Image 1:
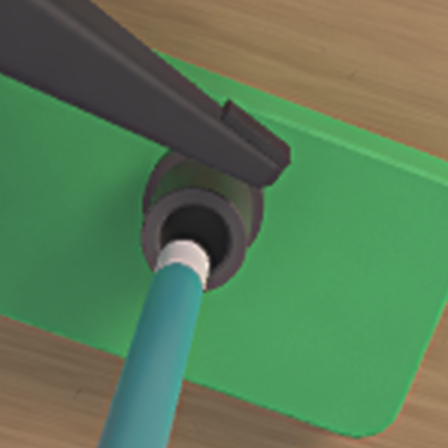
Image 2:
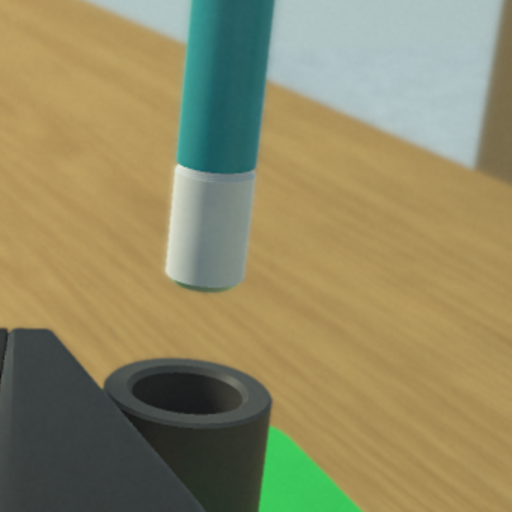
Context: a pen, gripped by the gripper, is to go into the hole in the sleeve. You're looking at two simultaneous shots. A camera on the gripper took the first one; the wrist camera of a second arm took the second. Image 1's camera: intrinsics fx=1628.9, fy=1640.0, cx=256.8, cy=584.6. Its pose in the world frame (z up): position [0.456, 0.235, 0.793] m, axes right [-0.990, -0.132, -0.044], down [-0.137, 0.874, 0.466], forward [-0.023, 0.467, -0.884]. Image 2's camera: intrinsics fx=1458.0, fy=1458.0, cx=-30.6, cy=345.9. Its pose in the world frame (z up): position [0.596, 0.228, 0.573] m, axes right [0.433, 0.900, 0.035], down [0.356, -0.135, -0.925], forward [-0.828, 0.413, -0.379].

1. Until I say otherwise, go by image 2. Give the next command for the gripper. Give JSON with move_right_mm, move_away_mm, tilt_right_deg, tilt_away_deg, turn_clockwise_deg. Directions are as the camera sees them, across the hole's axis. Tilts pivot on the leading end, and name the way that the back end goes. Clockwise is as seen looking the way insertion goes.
{"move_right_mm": -0.6, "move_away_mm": 0.4, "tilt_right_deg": 0, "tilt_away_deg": 0, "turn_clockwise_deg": 0}
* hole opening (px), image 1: (194, 240)
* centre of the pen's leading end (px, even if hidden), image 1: (183, 263)
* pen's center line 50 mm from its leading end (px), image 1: (155, 364)
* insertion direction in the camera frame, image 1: [0.04, -0.47, 0.88]
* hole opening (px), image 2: (187, 388)
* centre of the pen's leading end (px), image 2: (203, 282)
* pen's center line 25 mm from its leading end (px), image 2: (226, 59)
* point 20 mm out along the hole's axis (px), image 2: (204, 223)
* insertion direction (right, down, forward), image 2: [-0.04, 0.92, 0.38]
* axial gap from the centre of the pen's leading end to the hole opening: 13.3 mm
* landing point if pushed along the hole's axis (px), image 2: (192, 390)
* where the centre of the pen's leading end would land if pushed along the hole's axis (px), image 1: (189, 241)
